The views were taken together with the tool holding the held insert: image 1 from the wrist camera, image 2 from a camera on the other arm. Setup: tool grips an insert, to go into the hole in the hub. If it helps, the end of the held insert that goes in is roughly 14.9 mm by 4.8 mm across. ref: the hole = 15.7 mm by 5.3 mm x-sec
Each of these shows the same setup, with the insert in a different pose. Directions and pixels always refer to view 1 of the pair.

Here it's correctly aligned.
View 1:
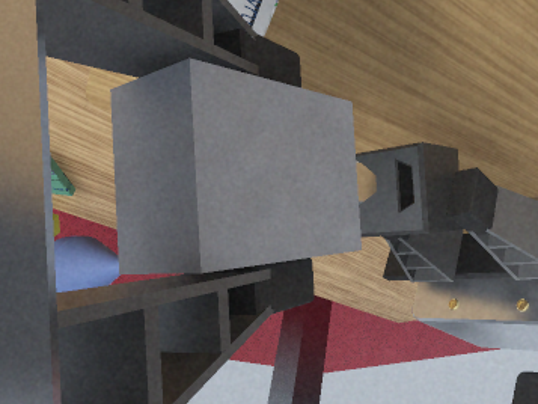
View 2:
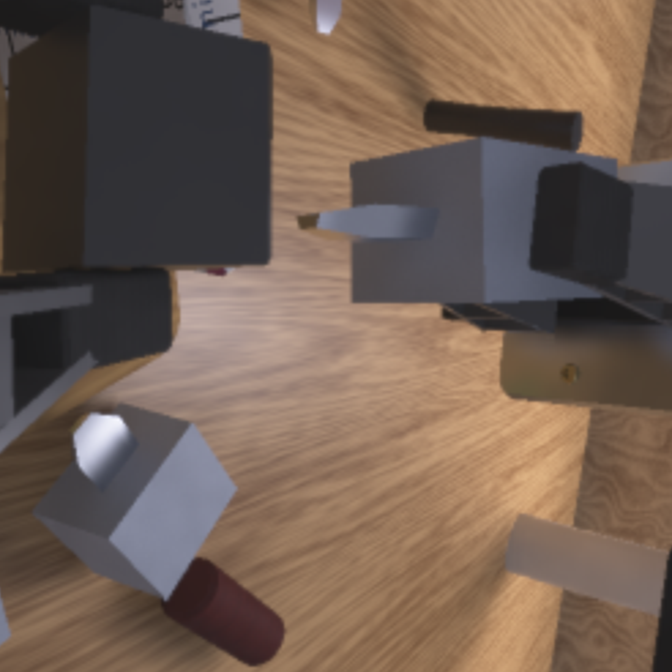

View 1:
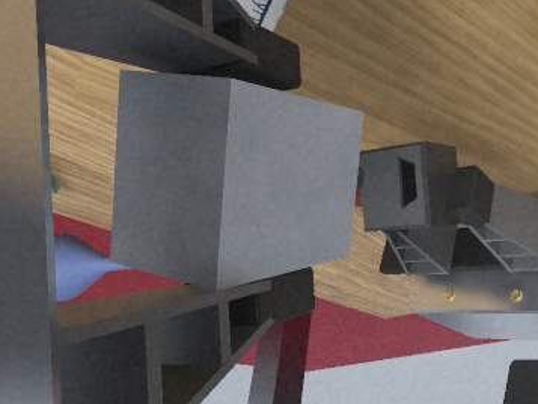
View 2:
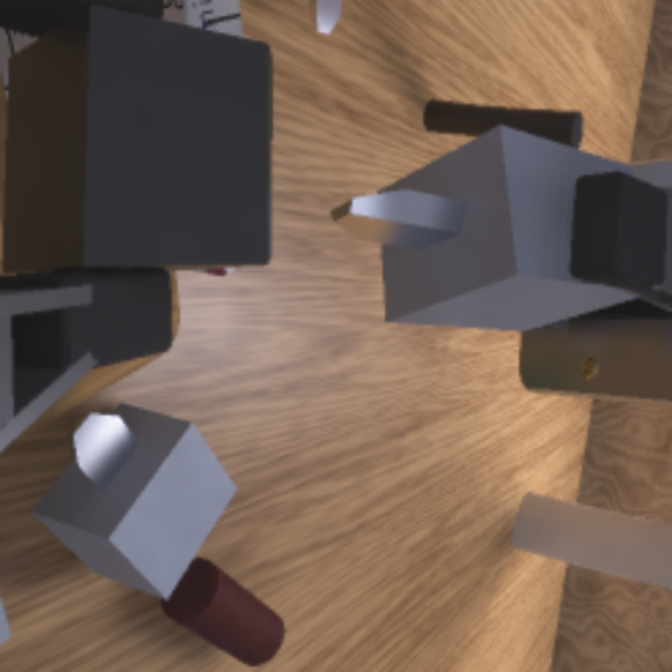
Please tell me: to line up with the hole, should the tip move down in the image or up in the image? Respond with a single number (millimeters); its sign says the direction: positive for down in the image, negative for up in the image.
0.3
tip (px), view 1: (360, 178)
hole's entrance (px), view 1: (407, 181)
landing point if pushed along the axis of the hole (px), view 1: (402, 180)

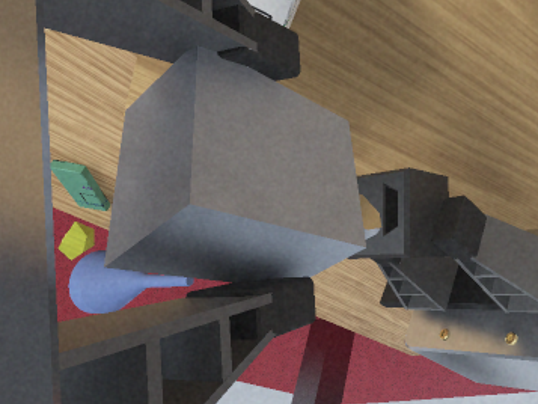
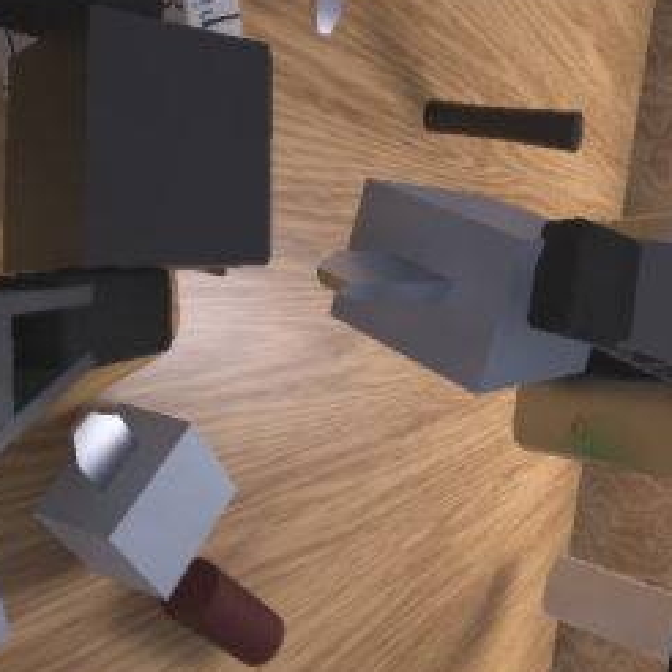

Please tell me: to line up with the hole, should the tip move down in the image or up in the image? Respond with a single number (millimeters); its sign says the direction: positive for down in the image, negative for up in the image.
-4.1
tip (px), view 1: (377, 221)
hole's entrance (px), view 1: (390, 209)
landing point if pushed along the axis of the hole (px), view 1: (412, 224)

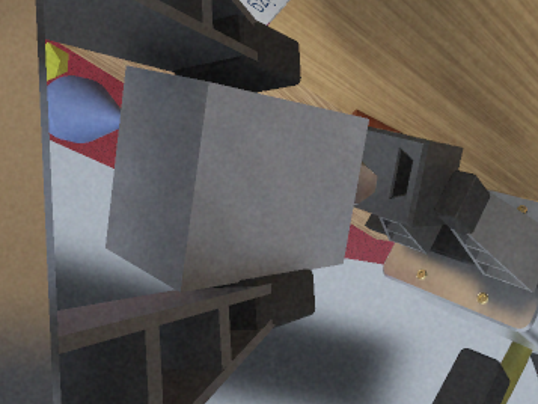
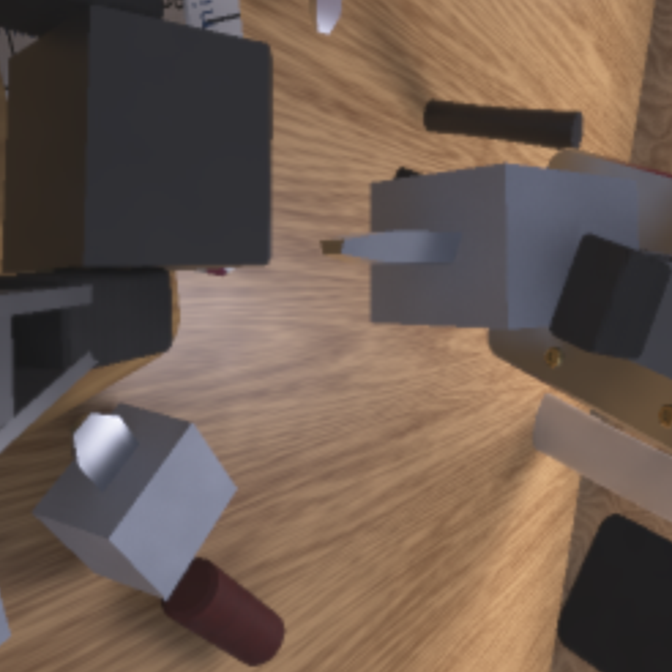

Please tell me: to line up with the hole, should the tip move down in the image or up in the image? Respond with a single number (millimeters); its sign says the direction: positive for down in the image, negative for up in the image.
-3.0
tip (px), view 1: (373, 183)
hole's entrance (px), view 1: (401, 175)
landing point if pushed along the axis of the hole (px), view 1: (409, 185)
